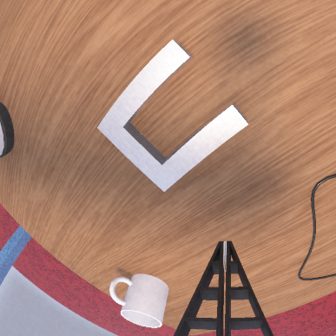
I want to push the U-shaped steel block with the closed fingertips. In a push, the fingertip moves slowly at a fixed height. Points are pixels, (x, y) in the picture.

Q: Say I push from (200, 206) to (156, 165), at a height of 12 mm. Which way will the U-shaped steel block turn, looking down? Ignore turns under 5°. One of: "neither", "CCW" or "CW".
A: CW
